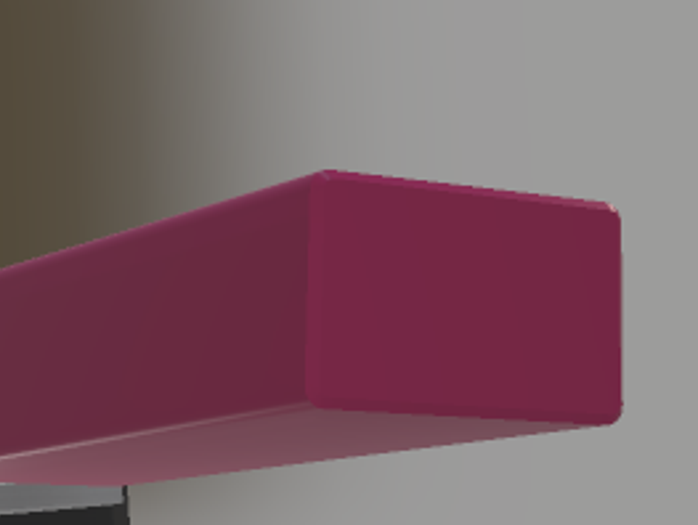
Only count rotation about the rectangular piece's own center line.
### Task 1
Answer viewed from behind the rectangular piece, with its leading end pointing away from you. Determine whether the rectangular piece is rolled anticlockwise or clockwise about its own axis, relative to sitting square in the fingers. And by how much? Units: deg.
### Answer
anticlockwise, 6 degrees
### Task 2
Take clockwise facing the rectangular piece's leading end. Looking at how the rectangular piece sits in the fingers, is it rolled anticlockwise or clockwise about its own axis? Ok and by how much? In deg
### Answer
clockwise, 6 degrees
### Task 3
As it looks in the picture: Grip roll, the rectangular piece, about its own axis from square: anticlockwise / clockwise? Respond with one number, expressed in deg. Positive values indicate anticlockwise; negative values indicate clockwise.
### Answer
-6
